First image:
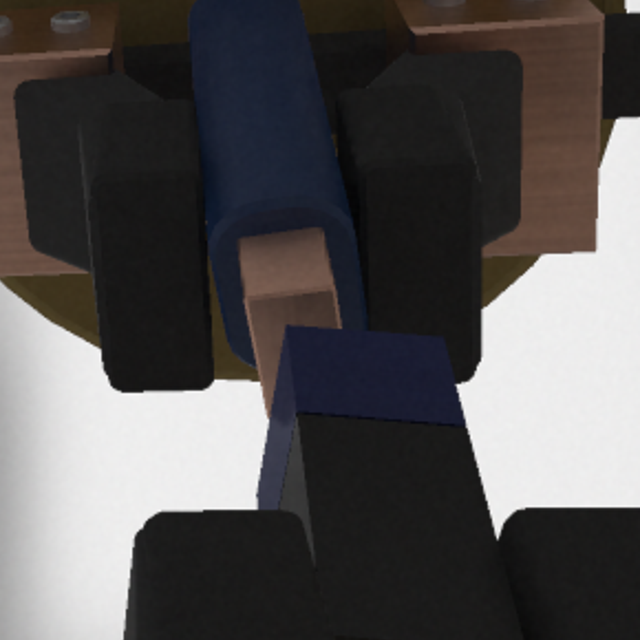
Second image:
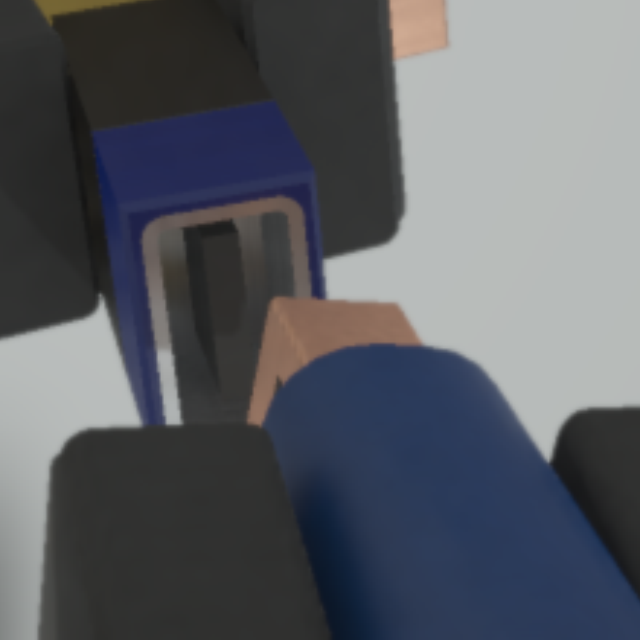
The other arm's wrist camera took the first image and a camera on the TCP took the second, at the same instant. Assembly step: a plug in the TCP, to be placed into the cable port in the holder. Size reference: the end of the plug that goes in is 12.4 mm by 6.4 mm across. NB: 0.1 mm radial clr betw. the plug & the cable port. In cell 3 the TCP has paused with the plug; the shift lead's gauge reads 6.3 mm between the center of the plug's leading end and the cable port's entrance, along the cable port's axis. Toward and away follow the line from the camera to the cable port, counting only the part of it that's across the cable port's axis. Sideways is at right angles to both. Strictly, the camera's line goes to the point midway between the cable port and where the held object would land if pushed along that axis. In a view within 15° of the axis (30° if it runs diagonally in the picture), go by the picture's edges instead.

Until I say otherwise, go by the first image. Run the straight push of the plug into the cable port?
No. Turn the plug 15° anticlockwise, as seen from its rear end. Shift the plug 2.4 mm to the right. Then push it straight in.

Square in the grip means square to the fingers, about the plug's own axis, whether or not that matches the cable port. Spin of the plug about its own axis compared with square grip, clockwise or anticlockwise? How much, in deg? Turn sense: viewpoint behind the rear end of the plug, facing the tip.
6° clockwise
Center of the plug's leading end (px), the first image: (300, 357)
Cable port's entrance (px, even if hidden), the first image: (344, 415)
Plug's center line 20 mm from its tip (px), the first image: (273, 193)
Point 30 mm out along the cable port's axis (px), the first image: (302, 162)
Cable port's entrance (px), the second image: (233, 326)
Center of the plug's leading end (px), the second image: (312, 407)
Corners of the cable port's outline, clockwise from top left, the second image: (155, 231), (286, 208), (308, 417), (183, 438)
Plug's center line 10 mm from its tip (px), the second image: (382, 548)
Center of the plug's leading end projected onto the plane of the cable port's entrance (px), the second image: (278, 333)
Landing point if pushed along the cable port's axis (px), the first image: (309, 421)
